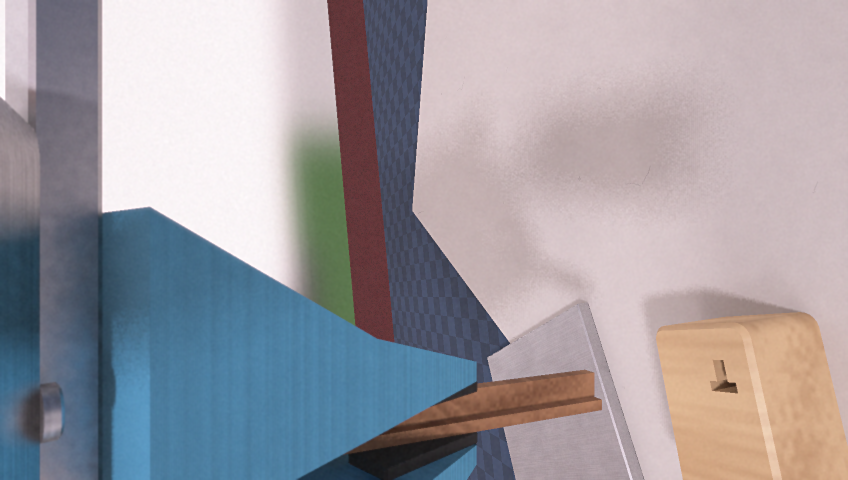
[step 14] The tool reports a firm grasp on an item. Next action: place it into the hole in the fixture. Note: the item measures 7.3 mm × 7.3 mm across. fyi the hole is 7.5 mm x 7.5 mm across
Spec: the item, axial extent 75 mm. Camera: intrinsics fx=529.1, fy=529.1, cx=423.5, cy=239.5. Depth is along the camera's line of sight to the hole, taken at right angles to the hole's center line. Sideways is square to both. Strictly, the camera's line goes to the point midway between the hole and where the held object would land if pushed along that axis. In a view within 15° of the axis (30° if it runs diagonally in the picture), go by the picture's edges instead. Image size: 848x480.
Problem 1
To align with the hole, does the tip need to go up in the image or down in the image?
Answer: down
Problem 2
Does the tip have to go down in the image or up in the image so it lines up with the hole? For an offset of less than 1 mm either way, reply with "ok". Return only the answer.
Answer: down
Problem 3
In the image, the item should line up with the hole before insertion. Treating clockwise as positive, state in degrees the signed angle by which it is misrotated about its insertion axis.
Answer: +11°
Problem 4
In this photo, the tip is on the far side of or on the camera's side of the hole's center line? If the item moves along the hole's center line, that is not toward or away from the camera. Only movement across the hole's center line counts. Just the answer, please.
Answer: camera's side
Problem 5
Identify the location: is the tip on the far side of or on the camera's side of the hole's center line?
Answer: camera's side
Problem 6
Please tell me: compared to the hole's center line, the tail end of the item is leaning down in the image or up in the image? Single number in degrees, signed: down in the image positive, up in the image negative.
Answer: -1
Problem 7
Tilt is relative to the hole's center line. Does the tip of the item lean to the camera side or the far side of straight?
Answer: It leans to the far side, by 7°.
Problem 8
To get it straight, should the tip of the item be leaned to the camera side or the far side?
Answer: Lean it 7° to the camera side.
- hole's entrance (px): (721, 375)
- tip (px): (590, 387)
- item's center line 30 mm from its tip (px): (468, 406)
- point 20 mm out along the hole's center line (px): (652, 389)
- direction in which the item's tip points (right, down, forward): [0.91, 0.00, 0.41]
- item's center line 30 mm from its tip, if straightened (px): (461, 411)
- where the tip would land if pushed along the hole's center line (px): (722, 363)
